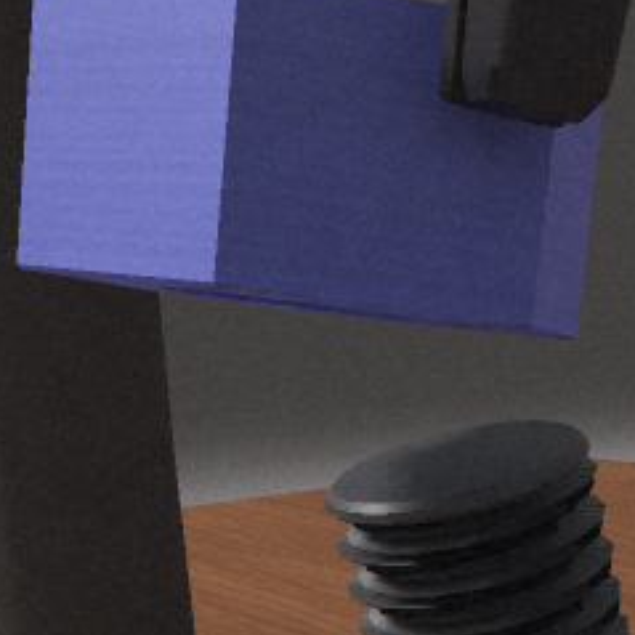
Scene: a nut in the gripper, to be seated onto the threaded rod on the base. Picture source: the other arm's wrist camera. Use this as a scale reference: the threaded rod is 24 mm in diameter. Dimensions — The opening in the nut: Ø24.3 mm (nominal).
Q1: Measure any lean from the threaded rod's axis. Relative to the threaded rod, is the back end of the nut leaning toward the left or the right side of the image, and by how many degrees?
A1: Toward the right side, 20 degrees
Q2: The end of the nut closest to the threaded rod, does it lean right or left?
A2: It leans left.
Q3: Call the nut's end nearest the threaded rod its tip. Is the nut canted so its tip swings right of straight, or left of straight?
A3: Left
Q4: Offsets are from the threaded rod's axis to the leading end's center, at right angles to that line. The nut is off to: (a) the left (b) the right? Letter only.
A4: a
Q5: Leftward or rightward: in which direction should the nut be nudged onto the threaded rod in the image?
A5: Rightward
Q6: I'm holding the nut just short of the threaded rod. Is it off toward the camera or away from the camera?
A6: It's off toward the camera.
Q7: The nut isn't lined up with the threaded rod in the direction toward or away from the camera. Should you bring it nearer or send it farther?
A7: Farther
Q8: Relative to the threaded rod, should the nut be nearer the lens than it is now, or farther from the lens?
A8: Farther
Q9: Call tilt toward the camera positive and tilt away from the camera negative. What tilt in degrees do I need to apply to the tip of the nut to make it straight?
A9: -10°
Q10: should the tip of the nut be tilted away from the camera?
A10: yes
